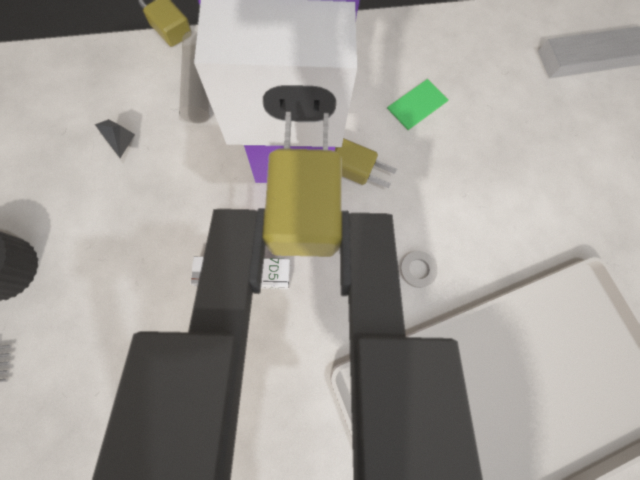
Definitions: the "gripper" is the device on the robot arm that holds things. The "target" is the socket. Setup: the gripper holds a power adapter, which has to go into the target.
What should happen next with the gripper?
Swing the power adapter's rear end 2° further from the camera, pivoting on its tip. Shift the power adapter 2.8 mm to the left and 9.6 mm further from the camera. Then push it straight in.
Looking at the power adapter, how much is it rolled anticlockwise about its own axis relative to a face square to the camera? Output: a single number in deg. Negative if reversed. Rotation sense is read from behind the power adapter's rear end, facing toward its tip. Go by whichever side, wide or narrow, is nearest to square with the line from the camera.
2
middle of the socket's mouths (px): [299, 105]
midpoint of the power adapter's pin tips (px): [307, 117]
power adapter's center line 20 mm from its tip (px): [305, 170]
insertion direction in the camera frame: [0.00, -0.96, 0.26]
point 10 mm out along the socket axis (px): [299, 128]
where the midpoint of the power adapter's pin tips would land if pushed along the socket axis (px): [307, 88]
